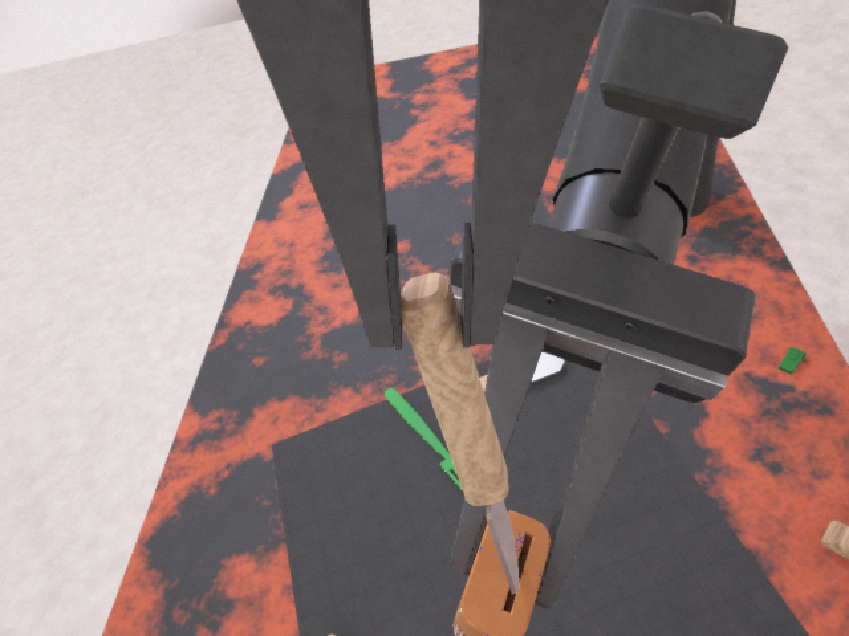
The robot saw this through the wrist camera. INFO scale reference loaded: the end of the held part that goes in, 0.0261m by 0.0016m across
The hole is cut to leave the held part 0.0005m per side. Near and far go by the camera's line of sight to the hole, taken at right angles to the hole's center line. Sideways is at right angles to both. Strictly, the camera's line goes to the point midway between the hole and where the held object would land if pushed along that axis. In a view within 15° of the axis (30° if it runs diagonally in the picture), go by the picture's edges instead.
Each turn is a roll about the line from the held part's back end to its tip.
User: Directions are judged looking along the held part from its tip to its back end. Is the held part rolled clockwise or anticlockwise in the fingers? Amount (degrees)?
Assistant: 5 degrees anticlockwise

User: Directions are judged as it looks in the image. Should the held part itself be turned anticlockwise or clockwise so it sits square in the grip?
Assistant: Anticlockwise
